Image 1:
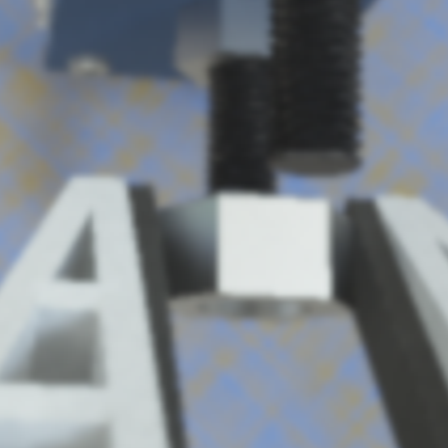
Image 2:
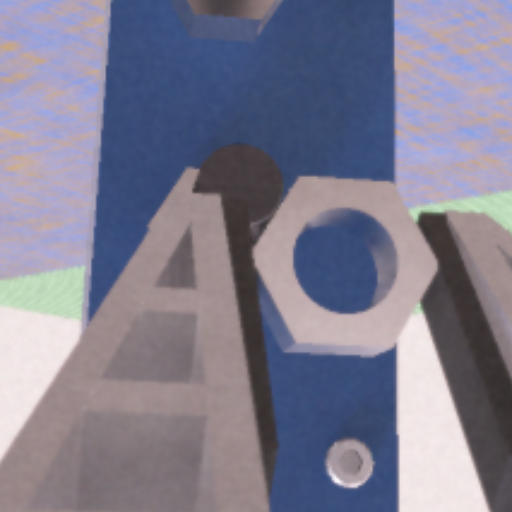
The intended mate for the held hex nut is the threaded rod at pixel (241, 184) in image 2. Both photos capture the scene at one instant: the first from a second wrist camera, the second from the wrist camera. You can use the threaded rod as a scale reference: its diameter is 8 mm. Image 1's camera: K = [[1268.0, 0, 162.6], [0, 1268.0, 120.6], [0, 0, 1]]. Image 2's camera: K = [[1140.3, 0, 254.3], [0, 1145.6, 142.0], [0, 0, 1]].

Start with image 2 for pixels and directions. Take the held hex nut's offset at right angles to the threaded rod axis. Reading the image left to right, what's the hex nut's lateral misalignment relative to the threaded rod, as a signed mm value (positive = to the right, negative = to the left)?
+6.5 mm

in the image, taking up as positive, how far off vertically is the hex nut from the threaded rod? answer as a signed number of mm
-9.1 mm
